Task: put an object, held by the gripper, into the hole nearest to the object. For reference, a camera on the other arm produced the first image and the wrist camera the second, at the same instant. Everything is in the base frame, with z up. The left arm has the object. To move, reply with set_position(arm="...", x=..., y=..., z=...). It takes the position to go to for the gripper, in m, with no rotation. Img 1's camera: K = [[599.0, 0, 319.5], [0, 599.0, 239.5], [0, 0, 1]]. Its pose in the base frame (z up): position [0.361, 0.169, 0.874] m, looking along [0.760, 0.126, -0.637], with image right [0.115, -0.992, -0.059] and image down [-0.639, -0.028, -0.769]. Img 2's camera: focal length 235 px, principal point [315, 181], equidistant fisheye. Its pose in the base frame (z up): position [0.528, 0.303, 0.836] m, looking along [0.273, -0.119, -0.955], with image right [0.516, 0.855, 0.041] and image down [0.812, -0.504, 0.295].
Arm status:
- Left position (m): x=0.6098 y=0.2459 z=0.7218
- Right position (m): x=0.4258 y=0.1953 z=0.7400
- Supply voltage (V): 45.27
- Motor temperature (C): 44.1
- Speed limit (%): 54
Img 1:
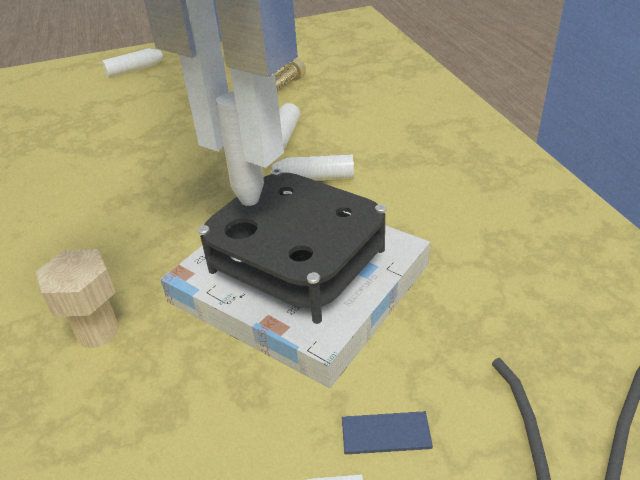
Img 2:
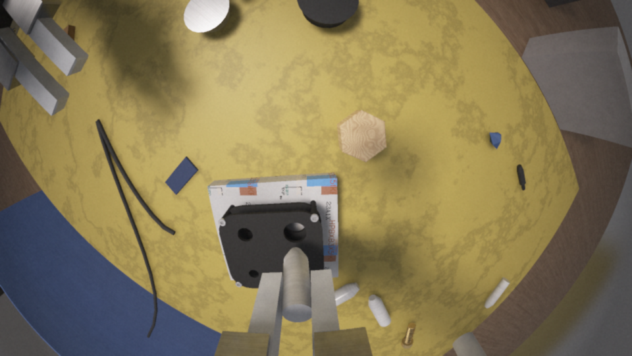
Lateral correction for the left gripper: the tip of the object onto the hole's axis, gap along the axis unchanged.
set_position(arm="left", x=0.6011, y=0.2505, z=0.7218)

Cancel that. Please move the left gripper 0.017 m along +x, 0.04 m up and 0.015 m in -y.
set_position(arm="left", x=0.6268, y=0.2309, z=0.7618)
